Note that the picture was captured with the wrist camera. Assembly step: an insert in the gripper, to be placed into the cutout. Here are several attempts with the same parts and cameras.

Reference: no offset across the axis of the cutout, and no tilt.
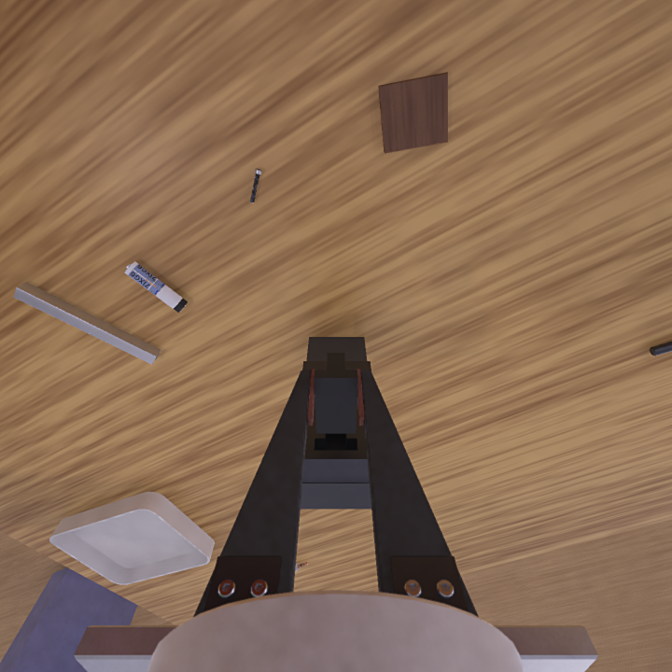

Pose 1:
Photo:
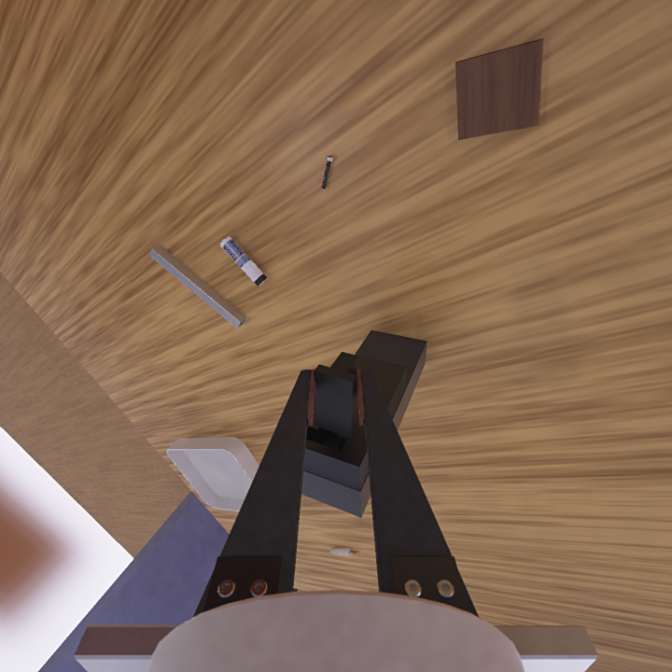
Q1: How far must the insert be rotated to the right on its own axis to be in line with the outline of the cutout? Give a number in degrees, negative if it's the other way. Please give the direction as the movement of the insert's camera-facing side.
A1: 1
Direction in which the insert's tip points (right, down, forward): [0.00, 0.84, 0.54]
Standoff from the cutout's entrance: 5.5 mm

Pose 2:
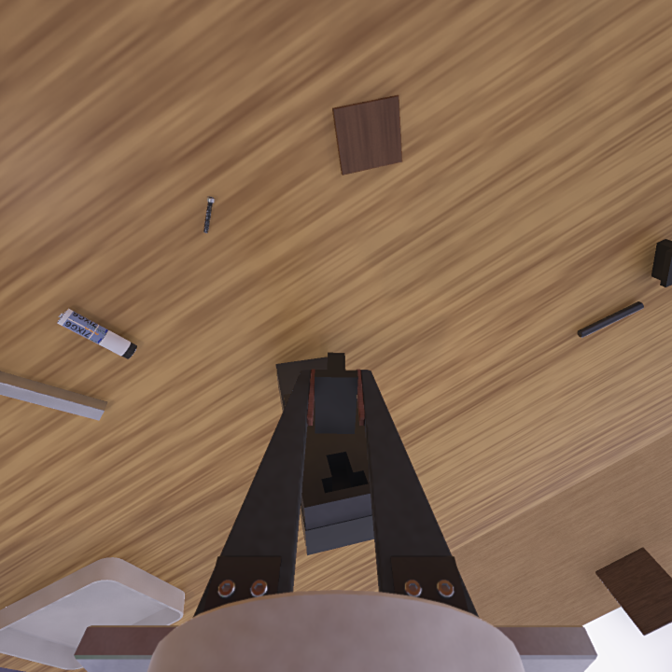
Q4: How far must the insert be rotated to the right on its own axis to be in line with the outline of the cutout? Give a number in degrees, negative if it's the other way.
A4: 14
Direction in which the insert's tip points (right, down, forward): [-0.02, 0.85, 0.53]
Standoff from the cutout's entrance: 20.6 mm

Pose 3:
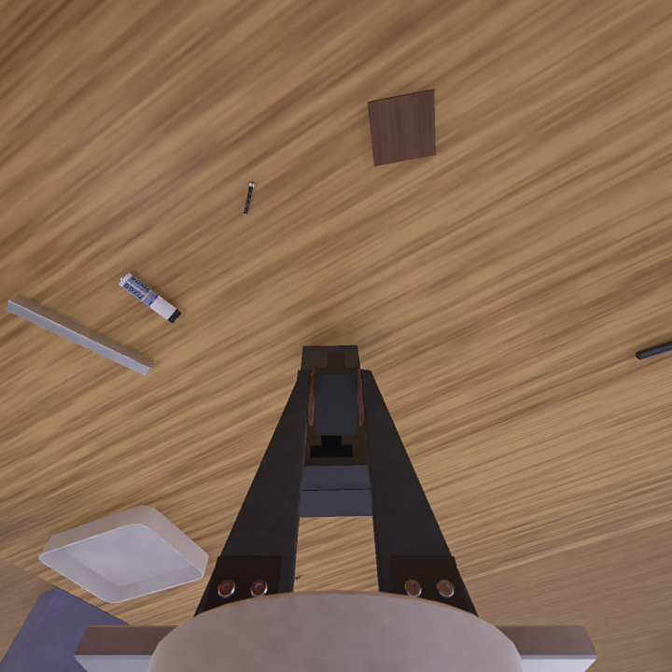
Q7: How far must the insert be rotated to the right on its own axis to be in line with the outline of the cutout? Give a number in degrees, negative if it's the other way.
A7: 1
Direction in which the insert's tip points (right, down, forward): [-0.01, 0.89, 0.45]
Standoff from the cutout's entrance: 15.0 mm
